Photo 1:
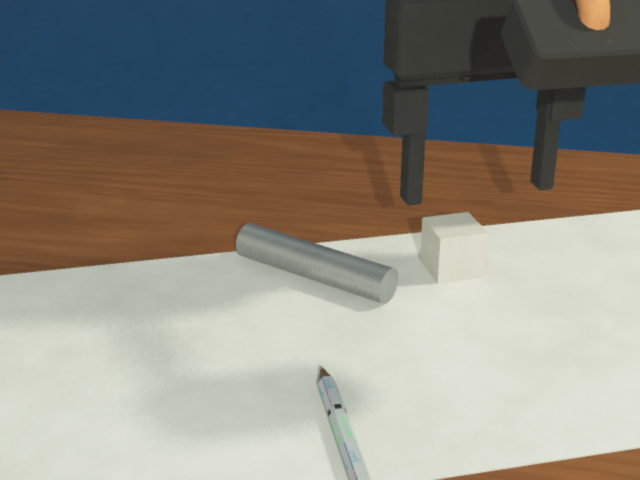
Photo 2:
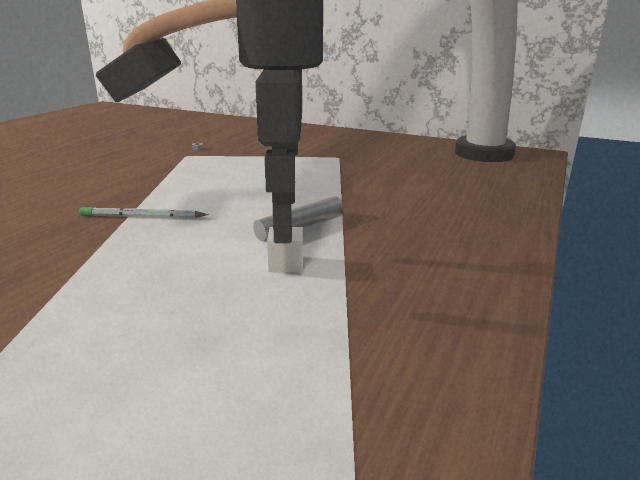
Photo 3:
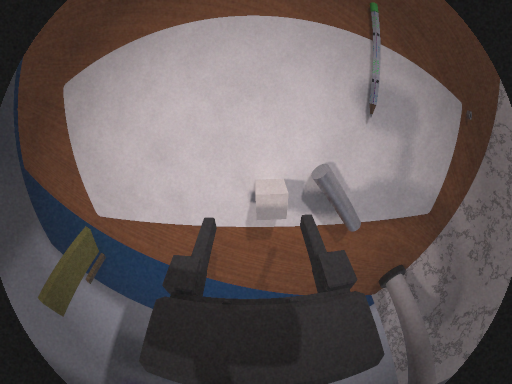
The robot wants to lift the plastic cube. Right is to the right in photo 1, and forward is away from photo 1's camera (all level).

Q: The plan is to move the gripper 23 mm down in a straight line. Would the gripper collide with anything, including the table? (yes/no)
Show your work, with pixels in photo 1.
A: Path of the gripper's tip: (477, 193) to (474, 227)
Height above the table: 49 mm to 26 mm
Nothing is in the way.
Answer: no
